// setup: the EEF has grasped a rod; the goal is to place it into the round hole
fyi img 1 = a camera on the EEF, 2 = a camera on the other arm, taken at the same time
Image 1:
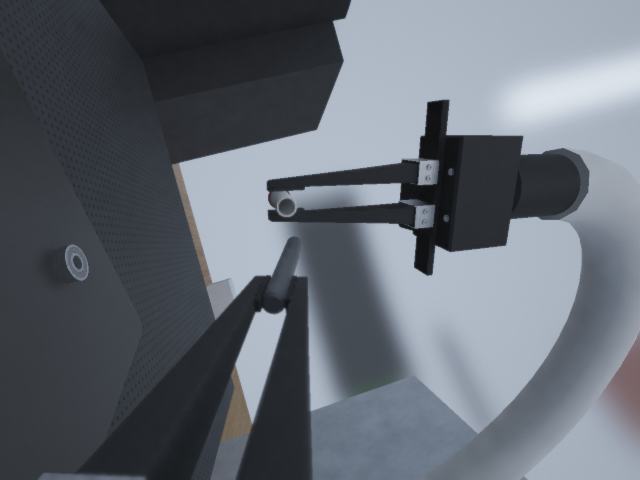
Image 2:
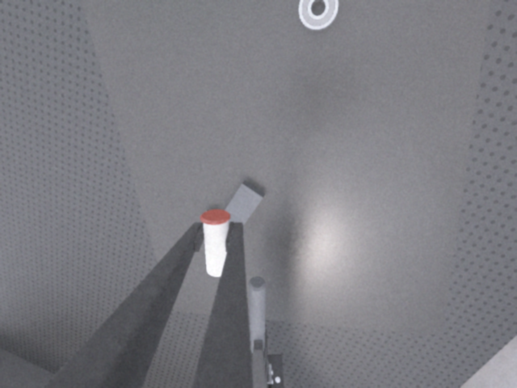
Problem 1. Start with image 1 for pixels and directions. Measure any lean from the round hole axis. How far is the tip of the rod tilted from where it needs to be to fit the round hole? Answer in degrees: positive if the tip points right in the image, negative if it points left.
+17°
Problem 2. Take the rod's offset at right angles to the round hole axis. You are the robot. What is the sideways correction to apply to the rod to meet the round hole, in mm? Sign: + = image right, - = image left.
-3 mm
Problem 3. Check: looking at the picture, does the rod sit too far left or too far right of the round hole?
Too far right
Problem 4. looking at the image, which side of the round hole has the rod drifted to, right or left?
right
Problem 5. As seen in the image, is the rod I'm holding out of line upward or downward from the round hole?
downward
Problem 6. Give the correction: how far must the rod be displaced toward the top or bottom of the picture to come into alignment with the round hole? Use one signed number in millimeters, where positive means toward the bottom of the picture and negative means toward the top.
-22 mm
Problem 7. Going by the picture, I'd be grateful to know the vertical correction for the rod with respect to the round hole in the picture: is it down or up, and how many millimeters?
Up, 22 mm
